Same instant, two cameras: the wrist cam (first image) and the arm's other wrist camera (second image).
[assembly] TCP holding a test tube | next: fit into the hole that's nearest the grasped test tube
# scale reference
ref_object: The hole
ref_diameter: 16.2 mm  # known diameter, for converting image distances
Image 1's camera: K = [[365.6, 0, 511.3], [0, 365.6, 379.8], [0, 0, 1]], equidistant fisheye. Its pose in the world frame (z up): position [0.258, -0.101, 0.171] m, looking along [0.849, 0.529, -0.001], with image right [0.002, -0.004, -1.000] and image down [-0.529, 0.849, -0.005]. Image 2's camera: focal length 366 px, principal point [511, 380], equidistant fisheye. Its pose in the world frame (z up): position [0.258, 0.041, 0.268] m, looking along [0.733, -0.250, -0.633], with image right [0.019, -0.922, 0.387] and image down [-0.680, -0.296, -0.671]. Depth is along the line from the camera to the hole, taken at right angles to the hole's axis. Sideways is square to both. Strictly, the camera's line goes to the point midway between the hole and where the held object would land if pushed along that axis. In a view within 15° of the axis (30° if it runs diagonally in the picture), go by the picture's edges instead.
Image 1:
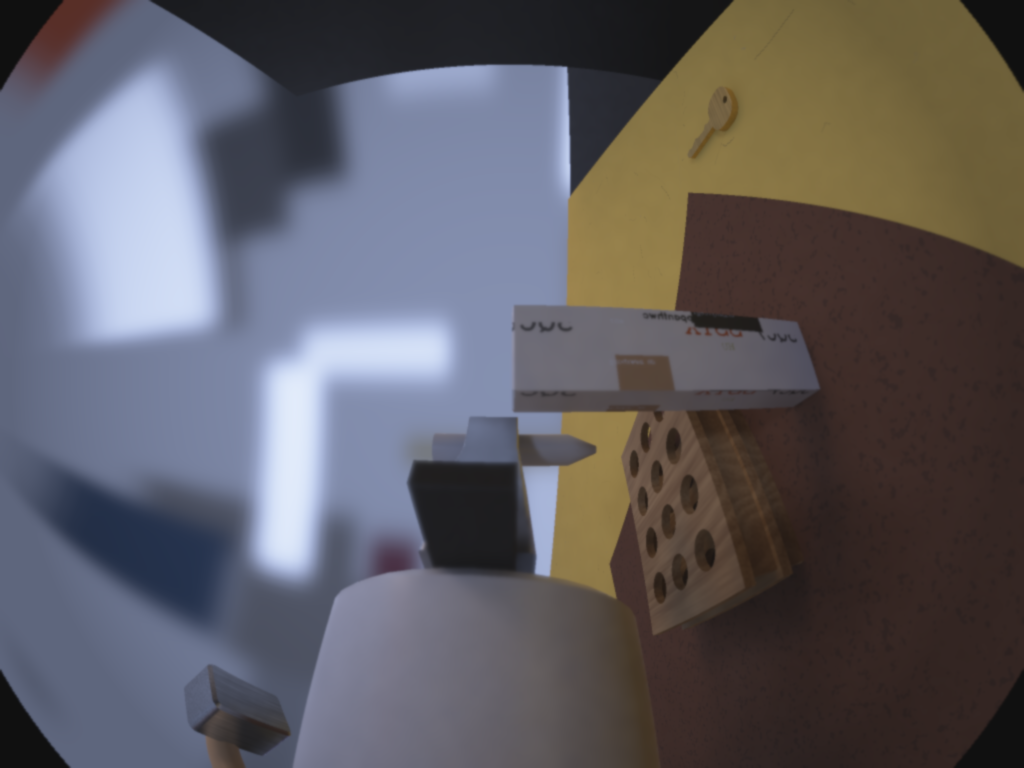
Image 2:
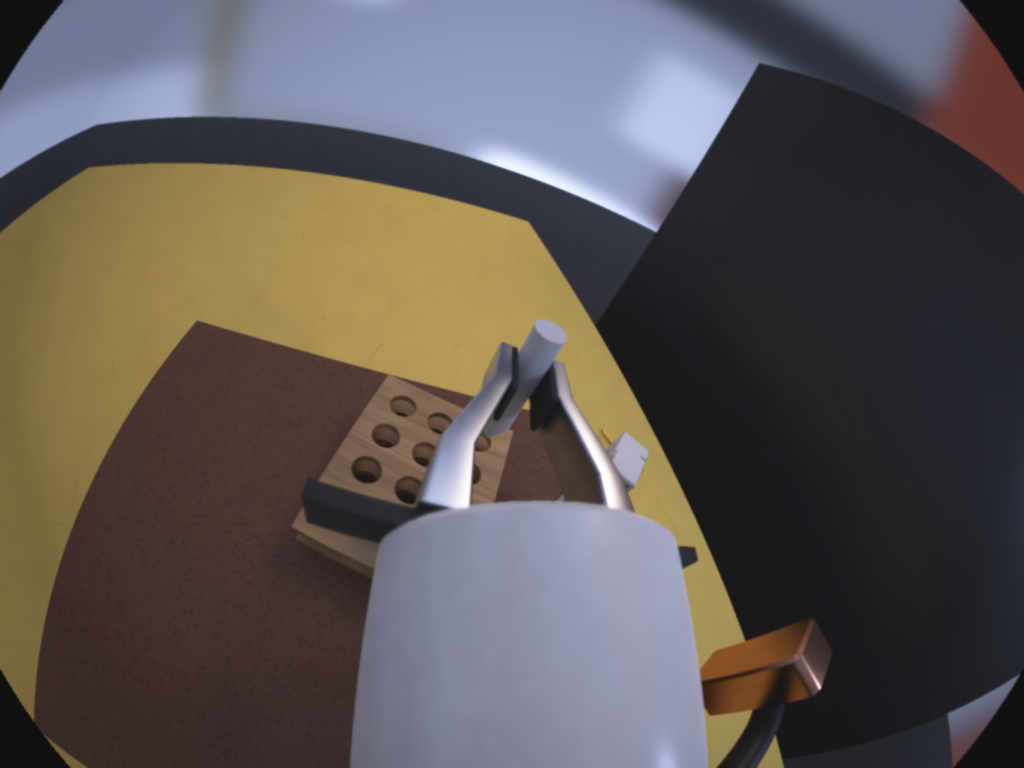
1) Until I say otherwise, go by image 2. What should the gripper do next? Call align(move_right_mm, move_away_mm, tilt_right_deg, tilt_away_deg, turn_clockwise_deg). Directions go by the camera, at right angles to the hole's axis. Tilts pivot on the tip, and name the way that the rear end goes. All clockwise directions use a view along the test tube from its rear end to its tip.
align(0.9, -0.3, 0, 0, 0)
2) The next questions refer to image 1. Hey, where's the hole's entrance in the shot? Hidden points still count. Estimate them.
[673, 446]
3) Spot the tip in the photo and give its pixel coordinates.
[595, 449]
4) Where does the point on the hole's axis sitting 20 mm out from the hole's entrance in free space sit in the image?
[630, 448]
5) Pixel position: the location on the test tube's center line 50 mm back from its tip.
[474, 449]
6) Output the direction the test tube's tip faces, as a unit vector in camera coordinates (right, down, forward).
[1.00, 0.01, 0.00]
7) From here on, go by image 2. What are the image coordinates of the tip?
[487, 435]
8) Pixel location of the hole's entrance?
[467, 472]
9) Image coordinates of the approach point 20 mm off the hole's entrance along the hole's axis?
[478, 453]
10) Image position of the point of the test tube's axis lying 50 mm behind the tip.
[532, 361]
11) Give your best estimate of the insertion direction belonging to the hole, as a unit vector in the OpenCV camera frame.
[-0.39, 0.67, 0.63]
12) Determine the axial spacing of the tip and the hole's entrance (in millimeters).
35.2 mm
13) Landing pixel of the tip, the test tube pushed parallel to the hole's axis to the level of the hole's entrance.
[466, 471]
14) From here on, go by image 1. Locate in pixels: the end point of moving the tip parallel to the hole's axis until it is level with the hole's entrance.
[672, 446]
